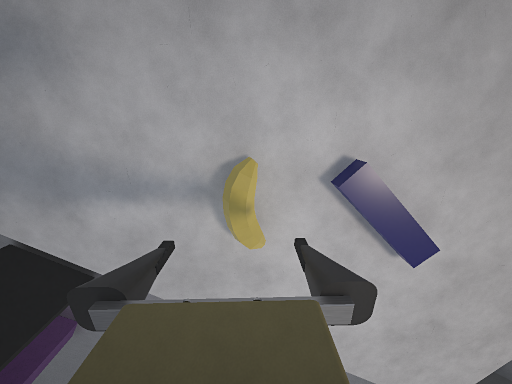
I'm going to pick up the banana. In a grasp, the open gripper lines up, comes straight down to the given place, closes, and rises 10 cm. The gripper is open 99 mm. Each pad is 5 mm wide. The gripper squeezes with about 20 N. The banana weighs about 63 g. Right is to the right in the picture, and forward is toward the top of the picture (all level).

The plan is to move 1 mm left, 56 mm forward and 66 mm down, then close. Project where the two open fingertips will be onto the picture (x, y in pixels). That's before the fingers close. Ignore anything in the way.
(190, 162) and (283, 161)

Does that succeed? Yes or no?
No

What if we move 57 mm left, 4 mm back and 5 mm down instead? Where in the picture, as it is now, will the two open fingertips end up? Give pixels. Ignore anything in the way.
(111, 246) and (227, 243)

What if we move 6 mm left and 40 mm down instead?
(184, 221) and (280, 220)

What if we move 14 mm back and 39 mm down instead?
(191, 234) and (285, 232)

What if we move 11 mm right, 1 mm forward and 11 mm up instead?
(183, 251) and (310, 249)

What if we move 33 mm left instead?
(134, 244) and (254, 242)

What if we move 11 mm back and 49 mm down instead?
(193, 226) and (284, 225)

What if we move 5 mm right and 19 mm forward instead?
(177, 223) and (301, 221)

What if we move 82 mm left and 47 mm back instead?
(90, 290) and (200, 287)
